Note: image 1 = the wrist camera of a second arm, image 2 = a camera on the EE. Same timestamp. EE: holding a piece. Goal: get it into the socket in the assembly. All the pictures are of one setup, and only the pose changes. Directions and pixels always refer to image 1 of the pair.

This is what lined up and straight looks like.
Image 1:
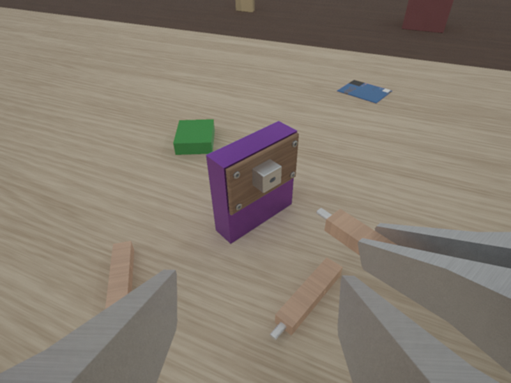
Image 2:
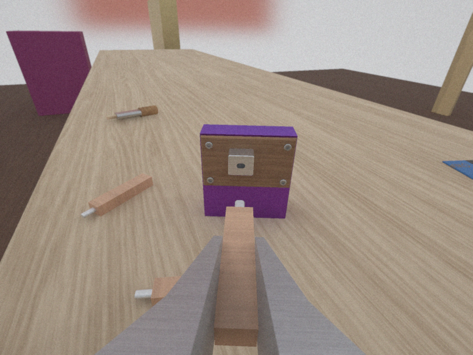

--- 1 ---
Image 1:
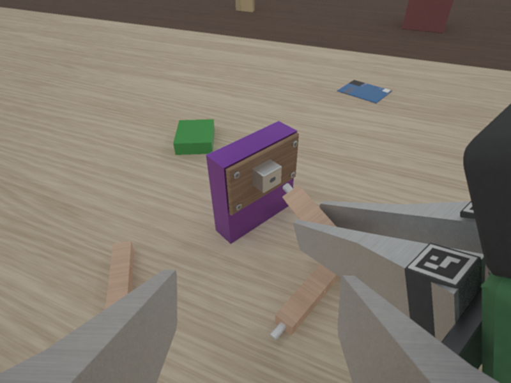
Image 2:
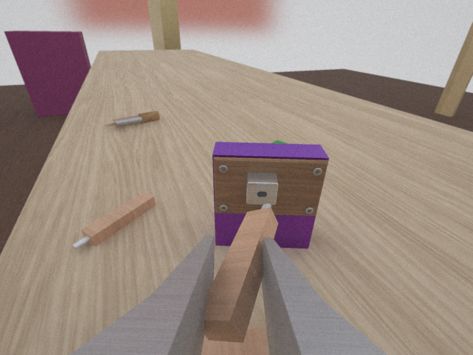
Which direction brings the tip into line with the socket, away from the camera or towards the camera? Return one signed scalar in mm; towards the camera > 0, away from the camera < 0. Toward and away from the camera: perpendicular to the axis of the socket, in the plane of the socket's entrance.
+1
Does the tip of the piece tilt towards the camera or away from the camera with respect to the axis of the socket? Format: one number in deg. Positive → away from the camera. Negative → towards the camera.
+12.1
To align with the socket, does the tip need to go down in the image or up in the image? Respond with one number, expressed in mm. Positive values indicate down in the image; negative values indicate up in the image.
+1

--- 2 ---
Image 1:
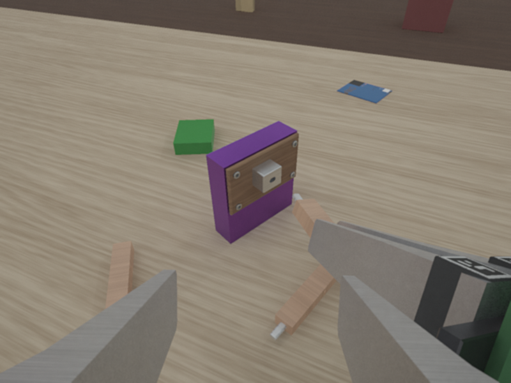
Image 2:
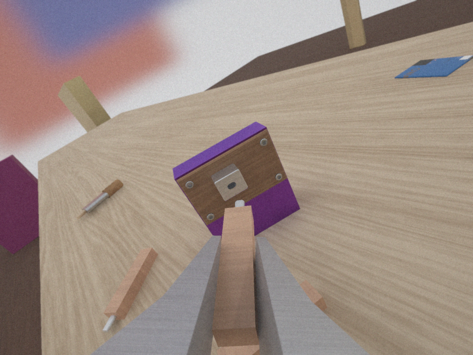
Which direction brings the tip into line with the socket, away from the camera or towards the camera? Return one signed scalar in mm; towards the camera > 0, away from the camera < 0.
-2
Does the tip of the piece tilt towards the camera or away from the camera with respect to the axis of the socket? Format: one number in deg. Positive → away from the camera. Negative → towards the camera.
+13.6

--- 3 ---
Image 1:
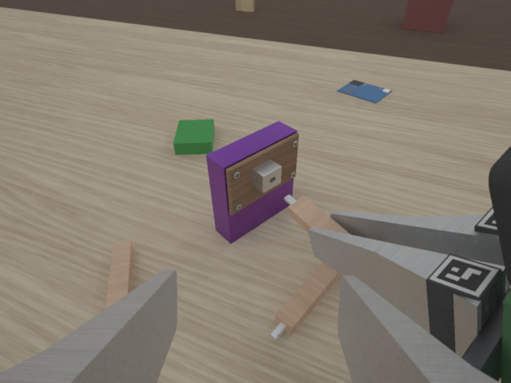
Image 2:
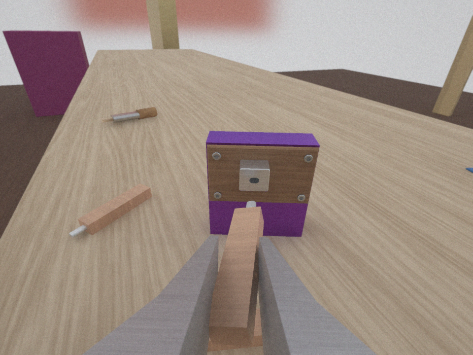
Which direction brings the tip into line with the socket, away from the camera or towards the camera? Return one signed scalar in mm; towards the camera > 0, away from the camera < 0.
+2
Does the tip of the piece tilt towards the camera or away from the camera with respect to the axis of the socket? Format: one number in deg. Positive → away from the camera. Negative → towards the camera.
+4.8
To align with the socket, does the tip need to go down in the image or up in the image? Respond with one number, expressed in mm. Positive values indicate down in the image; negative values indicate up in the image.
-4

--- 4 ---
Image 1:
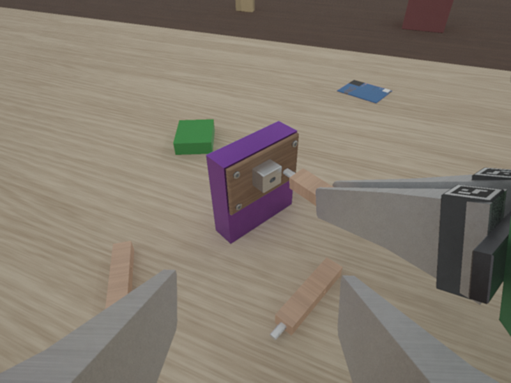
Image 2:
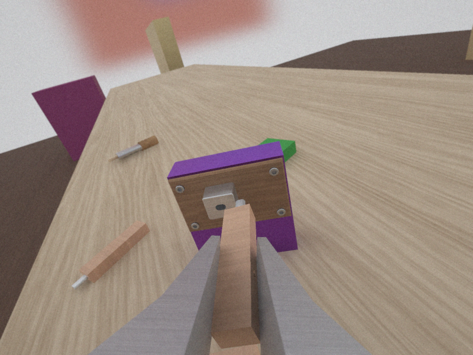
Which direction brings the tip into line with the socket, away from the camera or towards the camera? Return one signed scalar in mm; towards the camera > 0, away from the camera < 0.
+6
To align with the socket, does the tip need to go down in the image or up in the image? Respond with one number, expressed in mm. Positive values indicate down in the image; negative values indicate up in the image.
+9
